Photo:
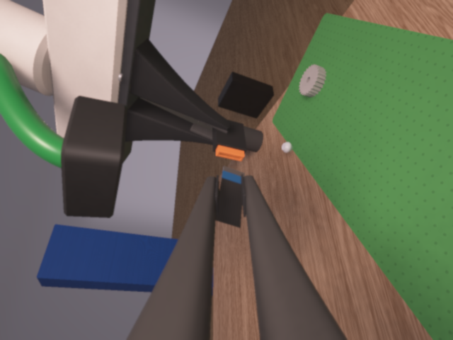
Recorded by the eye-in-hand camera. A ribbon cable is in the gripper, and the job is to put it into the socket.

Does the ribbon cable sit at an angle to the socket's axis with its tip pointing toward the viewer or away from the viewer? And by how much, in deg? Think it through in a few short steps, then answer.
If it were straight, the ribbon cable would be seen about 49° from end-on
It's seen about 43° from end-on
Its tail end leans 49 - 43 = 6° toward the viewer, so its tip points away from the viewer
Final answer: away, 6°
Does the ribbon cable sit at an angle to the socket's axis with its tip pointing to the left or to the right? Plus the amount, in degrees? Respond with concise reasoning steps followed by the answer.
Tip at (234, 170)
30 mm back along its center line: (229, 208)
If it were straight, that would be at (237, 211)
The difference has a component of 8.0 px to the left
At about 1.87 px/mm, that's 8.0 / 1.87 = 4.3 mm
Its tail end leans asin(4.3 / 30) = 8° that way, so its tip points to the right
Final answer: right, 8°
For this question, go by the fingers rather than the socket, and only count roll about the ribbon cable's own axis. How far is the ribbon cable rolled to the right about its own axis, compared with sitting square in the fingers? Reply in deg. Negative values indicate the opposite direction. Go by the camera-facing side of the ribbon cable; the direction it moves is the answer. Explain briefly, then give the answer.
Across its tip, its midline runs from (223, 166) to (244, 173)
Square in the fingers, that would run from (222, 169) to (245, 170)
So it's rolled about 22° to the right
Final answer: +22
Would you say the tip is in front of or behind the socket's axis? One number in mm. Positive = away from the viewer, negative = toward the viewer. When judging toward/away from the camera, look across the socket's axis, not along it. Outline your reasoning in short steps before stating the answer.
Tip at (234, 170), socket at (230, 156)
Gap along the axis ≈ 12.7 mm
Pushed straight in, it lands at (232, 155)
Its miss has a component of 1.0 px toward the viewer
Scale that way ≈ 1.09 px/mm
Offset = 1.0 / 1.09 = 0.9 mm
Final answer: -0.9
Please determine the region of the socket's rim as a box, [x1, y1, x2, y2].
[219, 152, 241, 159]
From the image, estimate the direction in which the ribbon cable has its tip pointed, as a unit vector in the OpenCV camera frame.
[0.10, -0.68, 0.72]
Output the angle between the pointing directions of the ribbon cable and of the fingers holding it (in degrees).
19°
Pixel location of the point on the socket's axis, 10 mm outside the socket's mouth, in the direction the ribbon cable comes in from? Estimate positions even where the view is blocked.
(231, 167)
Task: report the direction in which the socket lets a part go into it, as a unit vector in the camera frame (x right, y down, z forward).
[-0.05, -0.75, 0.66]
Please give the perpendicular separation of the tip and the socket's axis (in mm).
1.9 mm
